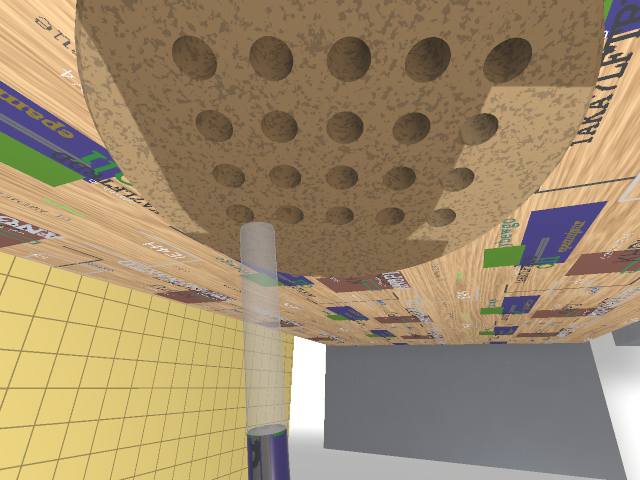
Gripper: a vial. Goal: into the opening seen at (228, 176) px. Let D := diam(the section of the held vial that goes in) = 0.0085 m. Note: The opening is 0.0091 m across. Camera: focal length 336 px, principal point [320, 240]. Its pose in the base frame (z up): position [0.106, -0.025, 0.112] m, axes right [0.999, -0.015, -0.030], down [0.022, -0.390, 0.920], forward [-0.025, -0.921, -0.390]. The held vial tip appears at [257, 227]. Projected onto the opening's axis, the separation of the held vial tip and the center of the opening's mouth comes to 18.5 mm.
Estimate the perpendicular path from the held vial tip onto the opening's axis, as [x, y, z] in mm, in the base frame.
[-10.8, 0.1, 0.0]

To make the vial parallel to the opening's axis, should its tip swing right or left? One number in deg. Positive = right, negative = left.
+14

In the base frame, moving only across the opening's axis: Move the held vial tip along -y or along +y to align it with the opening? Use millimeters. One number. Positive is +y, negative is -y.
0

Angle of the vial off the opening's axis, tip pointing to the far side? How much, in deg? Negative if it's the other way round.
-18

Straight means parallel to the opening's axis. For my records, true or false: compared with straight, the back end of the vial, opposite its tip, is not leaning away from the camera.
False

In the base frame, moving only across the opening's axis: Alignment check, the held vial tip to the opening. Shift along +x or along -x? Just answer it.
-x

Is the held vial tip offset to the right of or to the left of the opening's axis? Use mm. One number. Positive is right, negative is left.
+10

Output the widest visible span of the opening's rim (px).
33

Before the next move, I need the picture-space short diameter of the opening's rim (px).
23

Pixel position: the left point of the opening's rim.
[212, 171]

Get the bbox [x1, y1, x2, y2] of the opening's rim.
[212, 163, 244, 187]

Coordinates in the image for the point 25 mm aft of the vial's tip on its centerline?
[262, 329]

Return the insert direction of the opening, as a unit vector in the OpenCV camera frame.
[0.03, -0.79, 0.61]

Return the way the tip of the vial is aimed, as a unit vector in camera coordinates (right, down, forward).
[-0.10, -0.96, 0.27]

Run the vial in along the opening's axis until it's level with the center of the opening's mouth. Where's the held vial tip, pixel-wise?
[266, 177]

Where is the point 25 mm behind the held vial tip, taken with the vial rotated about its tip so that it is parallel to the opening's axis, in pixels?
[239, 320]
